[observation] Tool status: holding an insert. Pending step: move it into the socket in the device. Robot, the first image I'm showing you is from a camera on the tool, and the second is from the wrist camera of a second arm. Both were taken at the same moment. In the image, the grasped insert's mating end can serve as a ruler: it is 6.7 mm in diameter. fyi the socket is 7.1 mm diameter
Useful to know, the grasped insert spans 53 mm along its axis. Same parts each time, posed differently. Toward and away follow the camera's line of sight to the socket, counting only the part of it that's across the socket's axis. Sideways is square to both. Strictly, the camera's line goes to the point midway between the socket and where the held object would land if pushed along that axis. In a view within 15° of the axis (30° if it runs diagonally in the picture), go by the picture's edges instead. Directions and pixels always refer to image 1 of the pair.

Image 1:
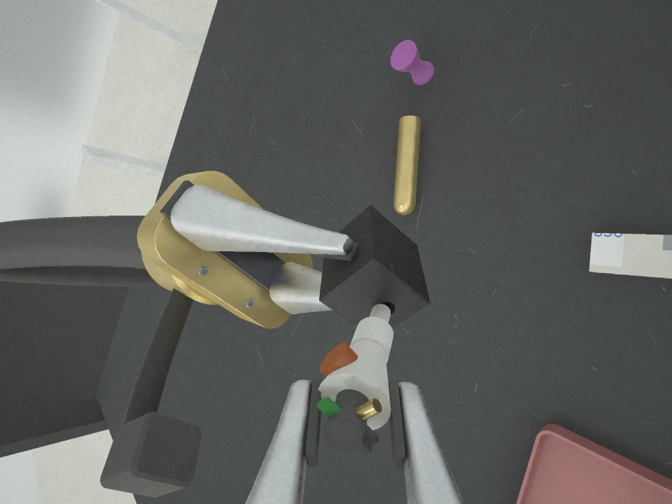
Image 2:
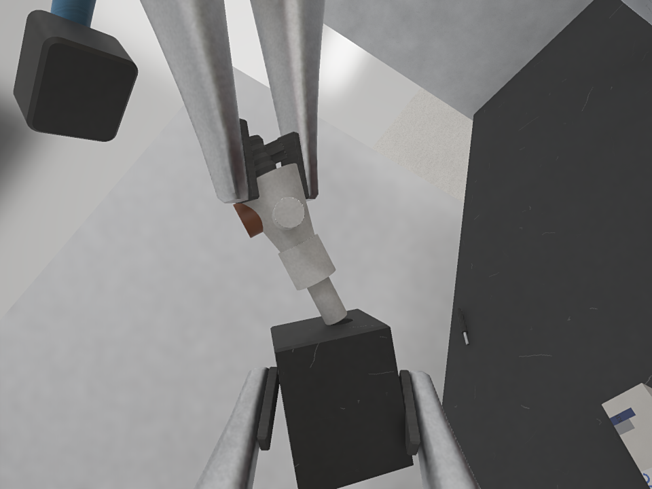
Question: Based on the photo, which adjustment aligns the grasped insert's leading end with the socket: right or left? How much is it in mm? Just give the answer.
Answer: right, 1 mm
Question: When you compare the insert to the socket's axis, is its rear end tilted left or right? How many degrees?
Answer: left, 12°
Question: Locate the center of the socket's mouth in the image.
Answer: (385, 309)
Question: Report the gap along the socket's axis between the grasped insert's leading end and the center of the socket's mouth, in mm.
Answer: 1 mm

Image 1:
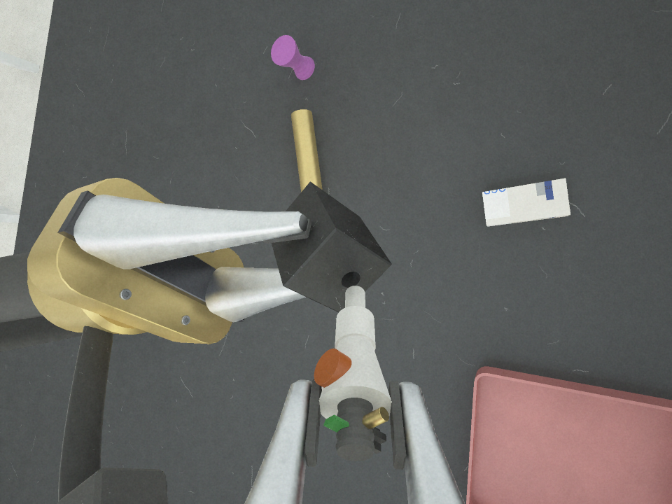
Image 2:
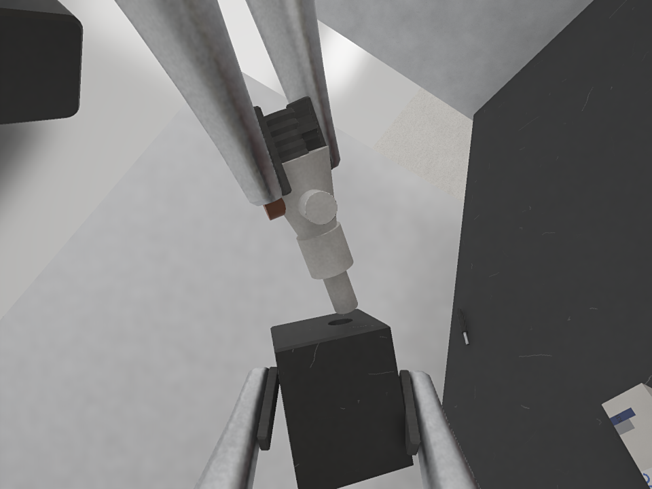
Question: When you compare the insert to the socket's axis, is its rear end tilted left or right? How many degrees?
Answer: left, 18°
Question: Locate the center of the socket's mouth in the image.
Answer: (351, 280)
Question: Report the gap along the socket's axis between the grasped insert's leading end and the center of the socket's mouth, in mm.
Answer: 4 mm
